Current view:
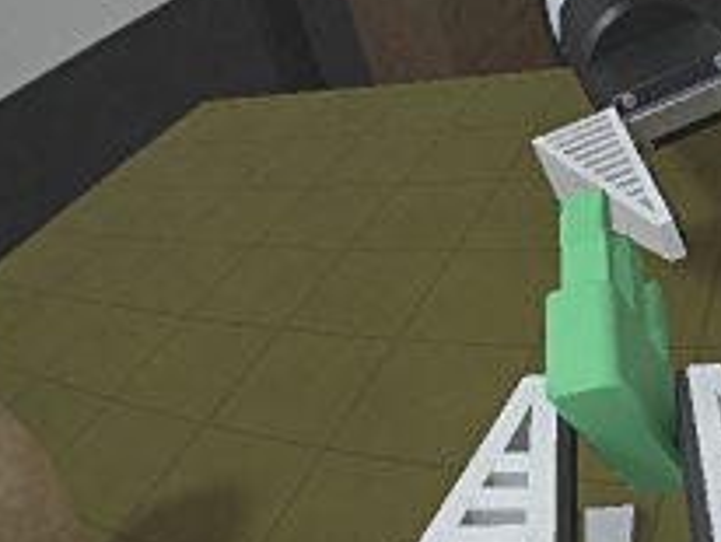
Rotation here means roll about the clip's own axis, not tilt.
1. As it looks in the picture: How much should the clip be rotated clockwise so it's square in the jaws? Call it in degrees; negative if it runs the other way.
18

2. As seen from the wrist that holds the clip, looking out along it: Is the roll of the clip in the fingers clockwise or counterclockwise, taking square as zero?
Counterclockwise
